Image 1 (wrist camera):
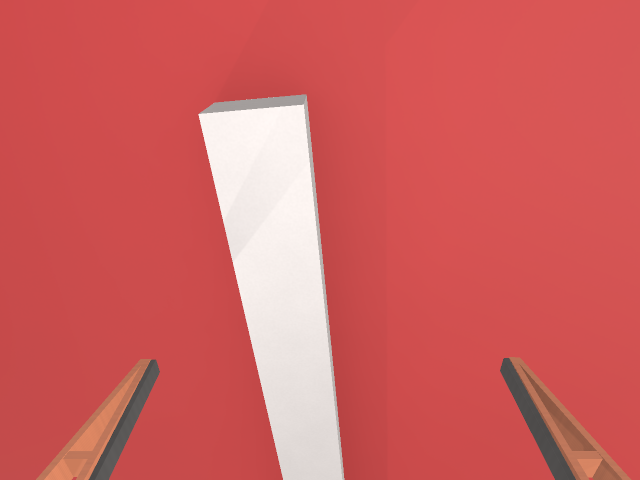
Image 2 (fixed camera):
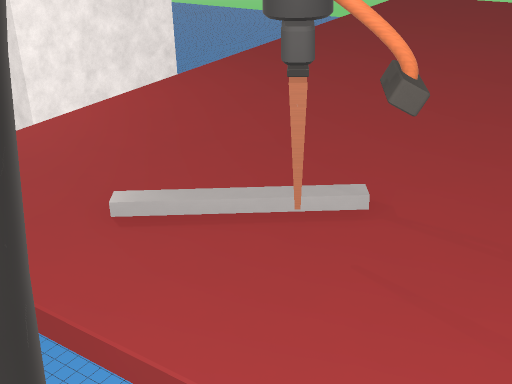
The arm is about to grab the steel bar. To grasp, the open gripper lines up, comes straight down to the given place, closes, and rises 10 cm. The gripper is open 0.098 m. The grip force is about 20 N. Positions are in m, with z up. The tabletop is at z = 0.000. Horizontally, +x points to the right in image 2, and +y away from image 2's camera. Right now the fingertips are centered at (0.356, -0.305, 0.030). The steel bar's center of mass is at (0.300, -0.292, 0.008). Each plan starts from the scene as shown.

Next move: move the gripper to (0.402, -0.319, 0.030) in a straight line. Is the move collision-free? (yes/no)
yes

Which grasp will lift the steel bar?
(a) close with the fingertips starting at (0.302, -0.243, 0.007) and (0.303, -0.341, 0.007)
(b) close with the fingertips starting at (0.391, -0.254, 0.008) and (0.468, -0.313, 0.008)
(a)

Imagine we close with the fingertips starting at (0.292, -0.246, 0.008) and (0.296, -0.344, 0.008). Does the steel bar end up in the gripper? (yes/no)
yes

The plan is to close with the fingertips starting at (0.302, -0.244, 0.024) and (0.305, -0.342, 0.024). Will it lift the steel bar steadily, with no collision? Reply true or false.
false

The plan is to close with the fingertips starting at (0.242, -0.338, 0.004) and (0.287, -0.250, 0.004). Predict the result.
It swings in the fingers, since they grip too far from its center of mass.

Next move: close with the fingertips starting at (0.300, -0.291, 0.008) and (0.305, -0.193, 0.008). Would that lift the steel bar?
No

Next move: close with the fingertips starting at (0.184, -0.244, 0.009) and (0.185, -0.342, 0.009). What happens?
It swings in the fingers, since they grip too far from its center of mass.

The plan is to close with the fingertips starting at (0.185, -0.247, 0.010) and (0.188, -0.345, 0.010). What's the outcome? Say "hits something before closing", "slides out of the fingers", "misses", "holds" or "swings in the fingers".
swings in the fingers
